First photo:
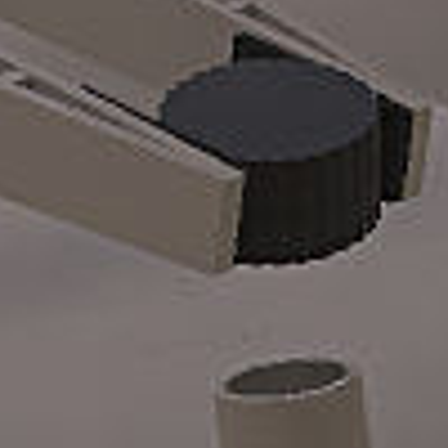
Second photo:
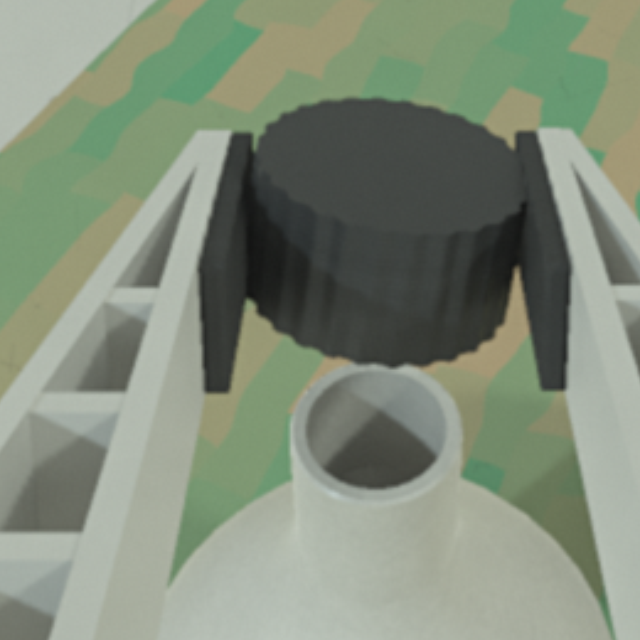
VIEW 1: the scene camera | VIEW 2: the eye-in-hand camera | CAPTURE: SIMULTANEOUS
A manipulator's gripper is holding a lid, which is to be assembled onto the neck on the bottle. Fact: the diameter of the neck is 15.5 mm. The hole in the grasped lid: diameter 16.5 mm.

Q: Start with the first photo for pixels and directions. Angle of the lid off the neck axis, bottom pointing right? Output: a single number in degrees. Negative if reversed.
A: -5
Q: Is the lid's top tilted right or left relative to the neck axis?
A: Right
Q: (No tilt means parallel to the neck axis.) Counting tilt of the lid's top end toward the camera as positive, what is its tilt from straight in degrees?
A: 16°
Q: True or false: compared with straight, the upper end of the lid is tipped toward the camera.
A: True
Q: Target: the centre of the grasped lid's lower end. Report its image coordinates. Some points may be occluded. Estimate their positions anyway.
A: (272,211)
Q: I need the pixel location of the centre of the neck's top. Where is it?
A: (286,378)
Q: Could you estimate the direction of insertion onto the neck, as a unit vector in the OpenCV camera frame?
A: [0.12, 0.98, 0.16]
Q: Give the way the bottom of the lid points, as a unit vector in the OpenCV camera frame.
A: [0.01, 0.91, 0.42]
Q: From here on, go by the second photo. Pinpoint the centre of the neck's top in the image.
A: (376,427)
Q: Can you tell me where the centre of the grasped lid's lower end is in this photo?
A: (375,284)
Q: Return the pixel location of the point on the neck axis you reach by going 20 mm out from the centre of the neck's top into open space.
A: (374,274)
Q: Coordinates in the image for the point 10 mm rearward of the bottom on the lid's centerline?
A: (391,178)
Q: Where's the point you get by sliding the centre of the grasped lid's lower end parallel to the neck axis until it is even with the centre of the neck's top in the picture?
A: (376,417)
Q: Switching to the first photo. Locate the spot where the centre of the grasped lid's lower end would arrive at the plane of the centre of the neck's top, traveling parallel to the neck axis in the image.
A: (294,379)
